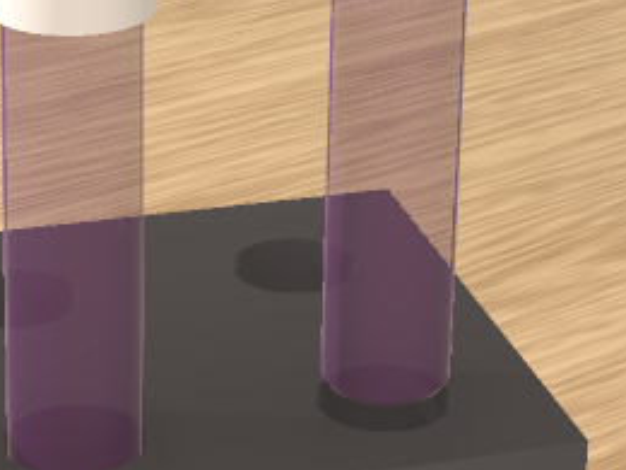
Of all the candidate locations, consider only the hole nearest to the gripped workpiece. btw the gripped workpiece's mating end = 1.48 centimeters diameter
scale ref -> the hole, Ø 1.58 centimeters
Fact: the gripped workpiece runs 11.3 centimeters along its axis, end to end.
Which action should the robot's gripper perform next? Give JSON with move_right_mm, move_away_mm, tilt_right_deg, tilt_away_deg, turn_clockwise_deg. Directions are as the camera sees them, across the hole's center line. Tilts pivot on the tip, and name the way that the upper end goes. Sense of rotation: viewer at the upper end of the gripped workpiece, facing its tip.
{"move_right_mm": -0.2, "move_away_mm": 0.2, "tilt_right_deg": 0, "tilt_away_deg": 0, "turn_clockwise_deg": 0}
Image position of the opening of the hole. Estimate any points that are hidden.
[382, 397]
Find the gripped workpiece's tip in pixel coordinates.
[385, 377]
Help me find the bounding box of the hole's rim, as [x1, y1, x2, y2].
[314, 365, 451, 431]
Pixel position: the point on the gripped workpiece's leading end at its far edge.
[386, 350]
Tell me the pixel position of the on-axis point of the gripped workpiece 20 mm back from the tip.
[391, 218]
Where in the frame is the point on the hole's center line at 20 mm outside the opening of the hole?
[388, 239]
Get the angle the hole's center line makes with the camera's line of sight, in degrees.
61.3
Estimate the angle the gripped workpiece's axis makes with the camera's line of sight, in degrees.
61.7
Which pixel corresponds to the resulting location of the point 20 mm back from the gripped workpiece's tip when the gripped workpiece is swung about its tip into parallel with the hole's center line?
[391, 218]
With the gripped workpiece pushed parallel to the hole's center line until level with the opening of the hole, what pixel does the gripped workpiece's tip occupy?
[384, 398]
